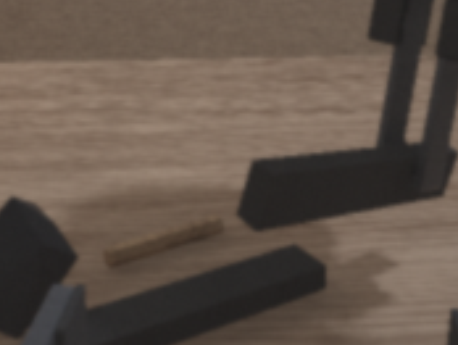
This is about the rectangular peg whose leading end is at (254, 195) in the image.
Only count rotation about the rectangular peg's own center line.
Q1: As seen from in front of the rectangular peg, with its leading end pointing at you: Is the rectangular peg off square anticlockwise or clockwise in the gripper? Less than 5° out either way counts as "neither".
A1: clockwise
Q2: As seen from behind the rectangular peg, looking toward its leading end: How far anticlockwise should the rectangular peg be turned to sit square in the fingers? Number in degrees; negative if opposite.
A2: -9
